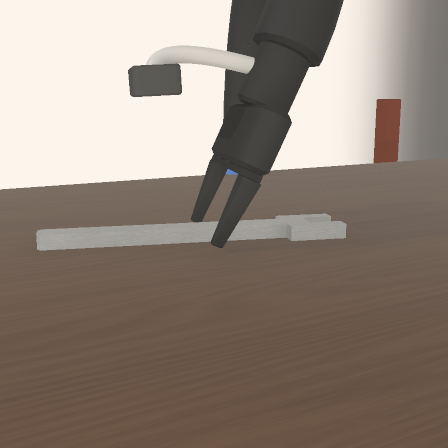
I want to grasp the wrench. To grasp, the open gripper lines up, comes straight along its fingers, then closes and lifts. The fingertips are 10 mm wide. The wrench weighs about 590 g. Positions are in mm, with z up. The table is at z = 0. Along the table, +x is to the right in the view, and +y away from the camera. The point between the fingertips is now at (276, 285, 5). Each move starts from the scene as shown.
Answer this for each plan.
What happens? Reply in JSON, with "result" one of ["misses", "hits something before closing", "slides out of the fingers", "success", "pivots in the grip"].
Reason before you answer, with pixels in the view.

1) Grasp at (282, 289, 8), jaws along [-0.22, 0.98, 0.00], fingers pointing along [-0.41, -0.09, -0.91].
Open fingertips: (202, 219) and (222, 241)
Their height above the table: 8 mm
Way in: clear.
The fingers overlap it by 8 mm from their tips.
Width at the pads: 20 mm
Once gripped, the pads press on it head-on.
Weight: about 590 g
Center of mass: (207, 231)
The pads can hold that.
Answer: {"result": "success"}

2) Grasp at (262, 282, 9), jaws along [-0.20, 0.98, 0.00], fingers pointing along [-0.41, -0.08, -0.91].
Open fingertips: (180, 219) and (195, 241)
Their height above the table: 9 mm
Way in: clear.
The fingers overlap it by 6 mm from their tips.
Width at the pads: 20 mm
Once gripped, the pads press on it head-on.
Weight: about 590 g
Center of mass: (207, 231)
The pads can hold that.
Answer: {"result": "success"}

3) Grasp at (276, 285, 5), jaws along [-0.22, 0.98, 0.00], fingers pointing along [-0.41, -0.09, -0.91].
Open fingertips: (196, 222) and (215, 245)
Their height above the table: 5 mm
Way in: clear.
The fingers overlap it by 10 mm from their tips.
Width at the pads: 20 mm
Once gripped, the pads press on it head-on.
Weight: about 590 g
Center of mass: (207, 231)
The pads can hold that.
Answer: {"result": "success"}
